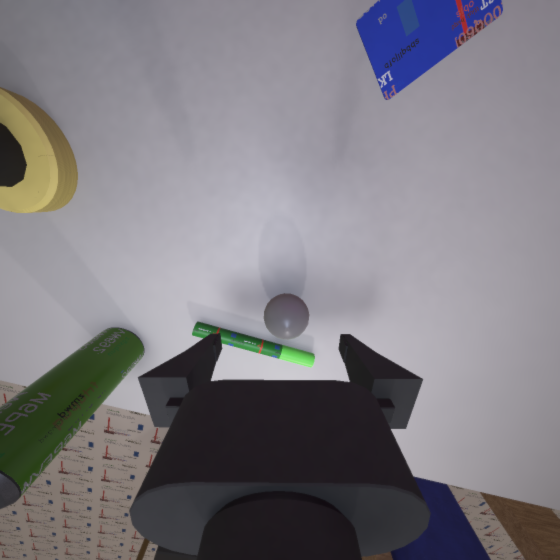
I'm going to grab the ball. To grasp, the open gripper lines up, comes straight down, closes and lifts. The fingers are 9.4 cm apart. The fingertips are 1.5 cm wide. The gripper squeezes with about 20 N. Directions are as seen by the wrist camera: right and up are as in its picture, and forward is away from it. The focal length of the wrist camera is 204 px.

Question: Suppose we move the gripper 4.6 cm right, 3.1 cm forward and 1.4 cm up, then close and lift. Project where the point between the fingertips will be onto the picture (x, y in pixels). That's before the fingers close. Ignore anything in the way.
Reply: (329, 316)

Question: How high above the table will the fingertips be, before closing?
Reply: 3.1 cm

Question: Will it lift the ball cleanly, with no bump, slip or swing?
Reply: No
